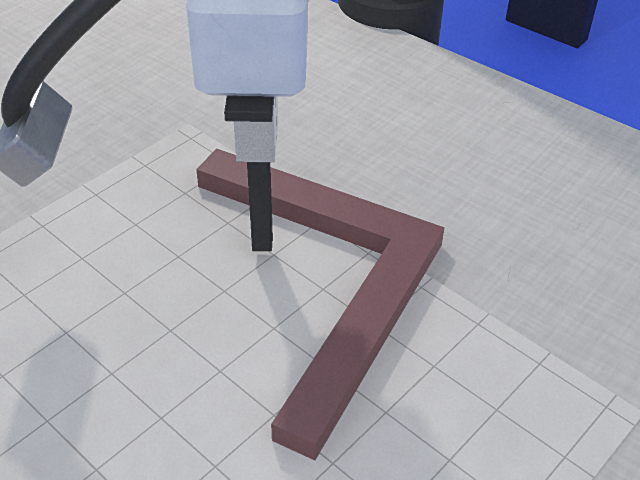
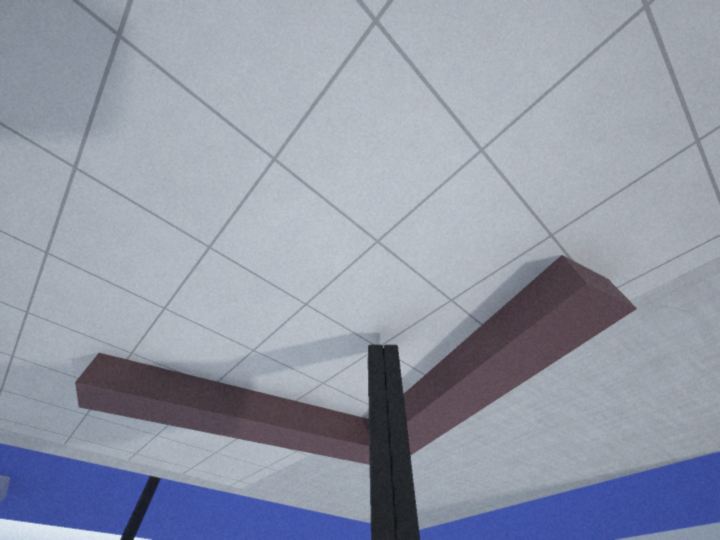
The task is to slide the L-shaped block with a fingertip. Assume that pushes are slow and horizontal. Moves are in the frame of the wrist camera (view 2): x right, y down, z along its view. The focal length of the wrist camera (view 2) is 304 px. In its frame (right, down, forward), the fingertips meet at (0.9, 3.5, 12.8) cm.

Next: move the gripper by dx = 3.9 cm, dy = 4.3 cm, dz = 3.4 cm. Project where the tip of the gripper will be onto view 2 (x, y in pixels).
(450, 416)

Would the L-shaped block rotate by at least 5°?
Yes

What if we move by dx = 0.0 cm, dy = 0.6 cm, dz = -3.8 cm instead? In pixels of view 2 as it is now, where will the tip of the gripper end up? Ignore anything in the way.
(392, 408)

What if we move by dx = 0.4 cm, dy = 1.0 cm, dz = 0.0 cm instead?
(391, 376)
